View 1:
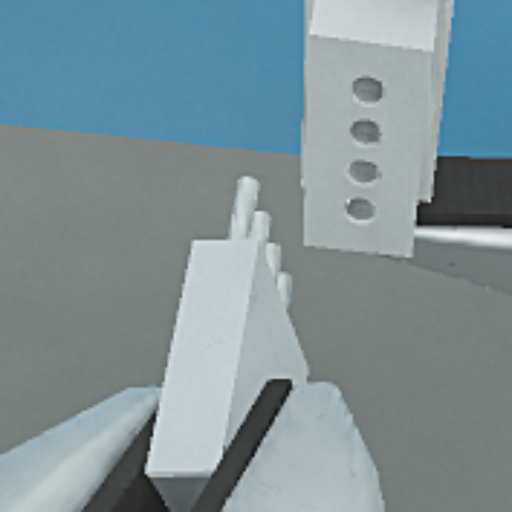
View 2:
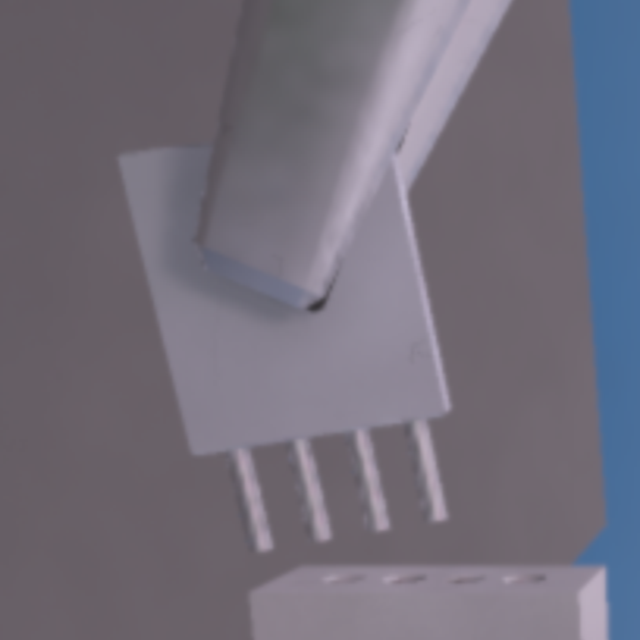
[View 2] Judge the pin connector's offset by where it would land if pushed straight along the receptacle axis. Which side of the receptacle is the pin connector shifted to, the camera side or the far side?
The far side, 11.8 mm.
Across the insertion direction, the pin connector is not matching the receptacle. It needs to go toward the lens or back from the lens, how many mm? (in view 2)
Toward the lens, 11.8 mm.
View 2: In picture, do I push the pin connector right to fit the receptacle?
Yes
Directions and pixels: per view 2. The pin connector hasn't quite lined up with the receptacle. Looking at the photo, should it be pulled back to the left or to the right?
It should be pulled back to the right.
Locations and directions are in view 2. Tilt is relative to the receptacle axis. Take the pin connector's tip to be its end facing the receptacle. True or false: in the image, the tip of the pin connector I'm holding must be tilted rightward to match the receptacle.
False
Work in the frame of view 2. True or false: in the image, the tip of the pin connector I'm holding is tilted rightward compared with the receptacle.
True
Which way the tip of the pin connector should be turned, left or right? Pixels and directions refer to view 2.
It should be turned to the left.
